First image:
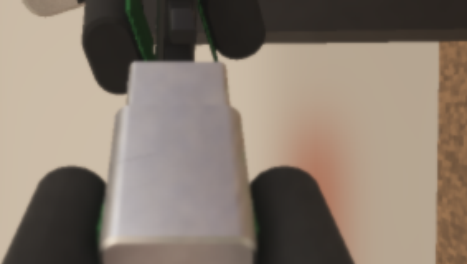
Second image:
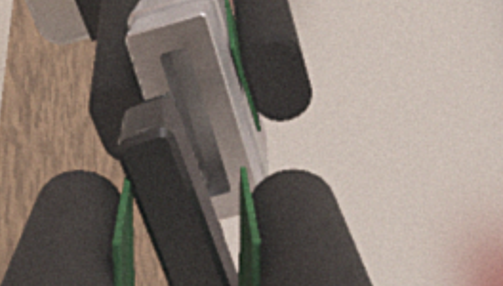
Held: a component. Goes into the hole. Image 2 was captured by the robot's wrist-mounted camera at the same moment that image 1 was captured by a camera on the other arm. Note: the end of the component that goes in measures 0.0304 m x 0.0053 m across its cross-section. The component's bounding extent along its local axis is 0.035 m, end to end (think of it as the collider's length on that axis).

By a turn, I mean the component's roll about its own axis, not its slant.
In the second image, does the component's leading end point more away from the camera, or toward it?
away
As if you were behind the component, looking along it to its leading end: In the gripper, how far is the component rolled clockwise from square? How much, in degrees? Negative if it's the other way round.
-19.3
